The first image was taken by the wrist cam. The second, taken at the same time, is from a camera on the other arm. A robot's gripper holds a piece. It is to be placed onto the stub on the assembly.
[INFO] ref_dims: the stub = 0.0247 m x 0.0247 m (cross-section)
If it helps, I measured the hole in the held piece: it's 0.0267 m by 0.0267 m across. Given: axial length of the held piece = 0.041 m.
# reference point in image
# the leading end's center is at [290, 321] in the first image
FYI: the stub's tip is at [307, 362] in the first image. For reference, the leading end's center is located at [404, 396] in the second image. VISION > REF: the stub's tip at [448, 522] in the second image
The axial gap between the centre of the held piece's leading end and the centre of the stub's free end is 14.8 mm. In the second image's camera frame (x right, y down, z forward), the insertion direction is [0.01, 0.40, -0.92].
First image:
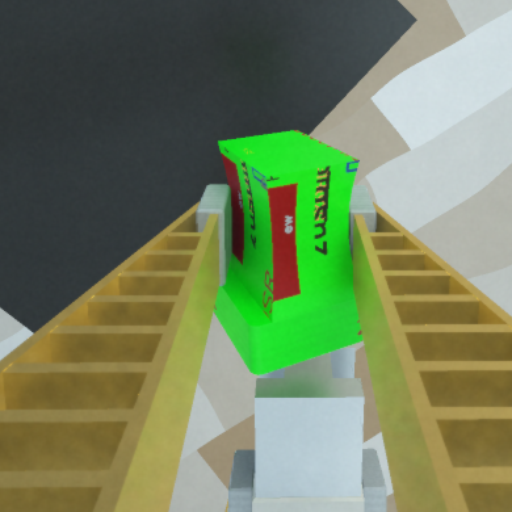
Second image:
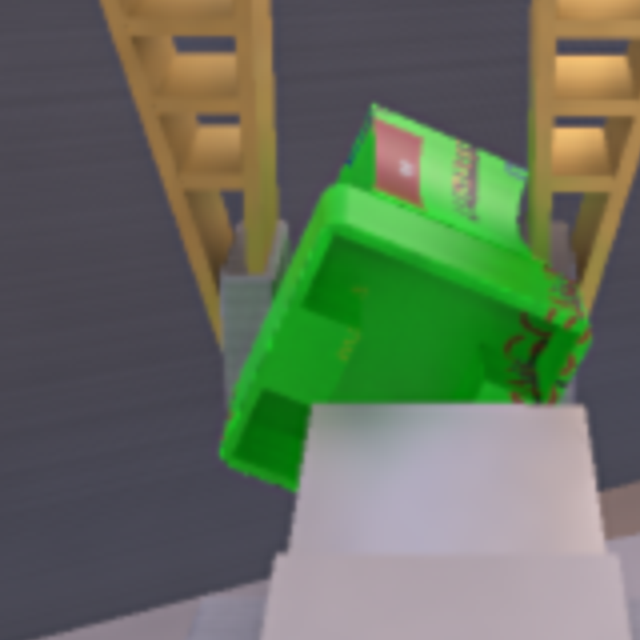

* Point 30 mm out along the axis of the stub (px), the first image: [309, 249]
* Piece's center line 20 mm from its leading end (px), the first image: [287, 241]
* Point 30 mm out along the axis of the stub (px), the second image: [449, 381]
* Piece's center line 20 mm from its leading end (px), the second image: [402, 315]
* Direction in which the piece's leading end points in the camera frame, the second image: [0.05, 0.40, -0.92]
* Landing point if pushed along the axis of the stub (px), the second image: [400, 467]
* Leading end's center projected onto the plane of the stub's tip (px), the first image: [289, 378]
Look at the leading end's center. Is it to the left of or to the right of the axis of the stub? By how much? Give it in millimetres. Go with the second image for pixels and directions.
Left, 4.7 mm
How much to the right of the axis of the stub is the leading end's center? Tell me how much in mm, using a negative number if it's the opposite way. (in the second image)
-4.7
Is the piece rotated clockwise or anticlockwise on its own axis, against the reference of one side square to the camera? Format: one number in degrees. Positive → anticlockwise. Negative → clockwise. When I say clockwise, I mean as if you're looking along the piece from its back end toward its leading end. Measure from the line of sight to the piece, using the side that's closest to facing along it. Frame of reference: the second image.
25
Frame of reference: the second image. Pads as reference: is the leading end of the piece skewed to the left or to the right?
Right
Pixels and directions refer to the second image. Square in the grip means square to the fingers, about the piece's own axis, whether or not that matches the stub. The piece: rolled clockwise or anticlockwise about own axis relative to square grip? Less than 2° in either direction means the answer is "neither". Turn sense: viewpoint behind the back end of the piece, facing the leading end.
Anticlockwise
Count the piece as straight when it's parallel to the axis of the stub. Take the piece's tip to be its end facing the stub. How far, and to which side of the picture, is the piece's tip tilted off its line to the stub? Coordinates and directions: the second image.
2° to the right
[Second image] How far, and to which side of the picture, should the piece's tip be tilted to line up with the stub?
2° to the left
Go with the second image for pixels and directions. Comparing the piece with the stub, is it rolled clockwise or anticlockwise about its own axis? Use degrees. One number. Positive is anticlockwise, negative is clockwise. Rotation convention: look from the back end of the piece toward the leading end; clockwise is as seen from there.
25
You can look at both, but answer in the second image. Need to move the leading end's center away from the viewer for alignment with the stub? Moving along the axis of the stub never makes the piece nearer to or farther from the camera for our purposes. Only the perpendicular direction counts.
Yes
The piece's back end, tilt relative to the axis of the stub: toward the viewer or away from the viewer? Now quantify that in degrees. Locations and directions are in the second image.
0°
